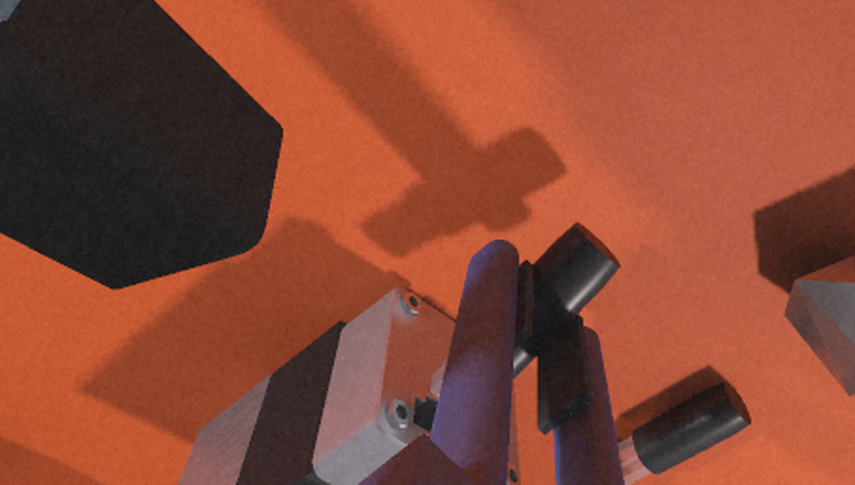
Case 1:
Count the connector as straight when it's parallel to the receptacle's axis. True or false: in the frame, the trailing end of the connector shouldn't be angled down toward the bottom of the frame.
False
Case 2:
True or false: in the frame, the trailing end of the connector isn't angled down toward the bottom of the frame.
True
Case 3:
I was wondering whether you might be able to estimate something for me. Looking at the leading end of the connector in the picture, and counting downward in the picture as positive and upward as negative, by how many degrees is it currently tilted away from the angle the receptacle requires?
+11°
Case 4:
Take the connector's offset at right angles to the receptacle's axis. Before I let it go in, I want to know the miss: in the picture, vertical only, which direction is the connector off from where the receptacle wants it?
Up
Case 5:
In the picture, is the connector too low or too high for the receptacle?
It's too high in the picture.
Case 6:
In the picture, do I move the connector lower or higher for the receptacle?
Move it lower in the picture.
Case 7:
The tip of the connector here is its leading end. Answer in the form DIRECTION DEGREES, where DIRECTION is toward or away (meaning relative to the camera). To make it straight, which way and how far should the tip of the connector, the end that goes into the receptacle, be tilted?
away 10
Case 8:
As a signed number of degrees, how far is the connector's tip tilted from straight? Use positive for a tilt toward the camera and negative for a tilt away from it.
+10°
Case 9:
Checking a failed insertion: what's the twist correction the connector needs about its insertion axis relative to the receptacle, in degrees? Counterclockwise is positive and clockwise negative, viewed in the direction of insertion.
16°
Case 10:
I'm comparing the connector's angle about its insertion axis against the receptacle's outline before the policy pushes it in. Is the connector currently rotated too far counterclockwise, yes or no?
No.
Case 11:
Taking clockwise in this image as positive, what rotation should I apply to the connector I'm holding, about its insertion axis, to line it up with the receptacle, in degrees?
-16°
